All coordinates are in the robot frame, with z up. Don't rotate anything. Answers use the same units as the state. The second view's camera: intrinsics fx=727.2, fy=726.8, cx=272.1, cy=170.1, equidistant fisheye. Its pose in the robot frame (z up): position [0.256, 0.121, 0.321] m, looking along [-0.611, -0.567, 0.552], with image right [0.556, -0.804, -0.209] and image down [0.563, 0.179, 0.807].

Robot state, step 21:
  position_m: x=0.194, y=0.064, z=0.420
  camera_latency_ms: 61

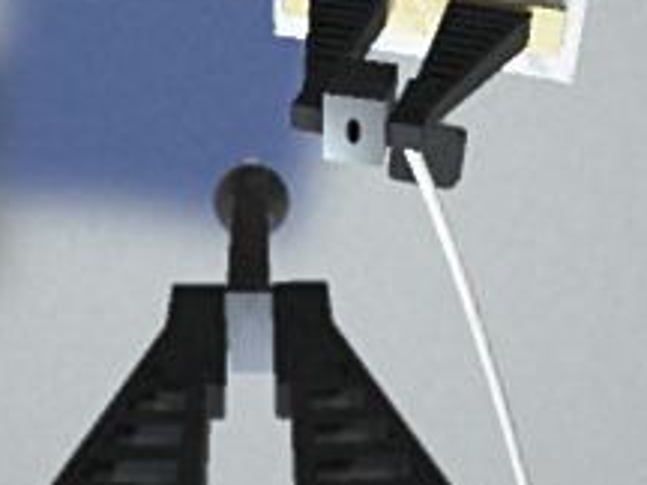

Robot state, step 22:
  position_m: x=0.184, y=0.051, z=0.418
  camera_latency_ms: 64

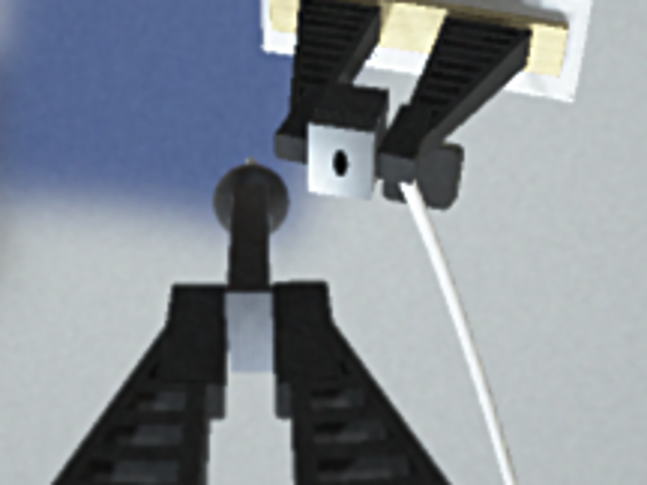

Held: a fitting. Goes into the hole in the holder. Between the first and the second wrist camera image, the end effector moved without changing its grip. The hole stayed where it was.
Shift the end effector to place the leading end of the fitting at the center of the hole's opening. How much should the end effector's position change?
x=0.007, y=-0.024, z=-0.002
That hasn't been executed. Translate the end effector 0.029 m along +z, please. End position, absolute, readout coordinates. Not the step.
x=0.184, y=0.051, z=0.447
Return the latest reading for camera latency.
64 ms
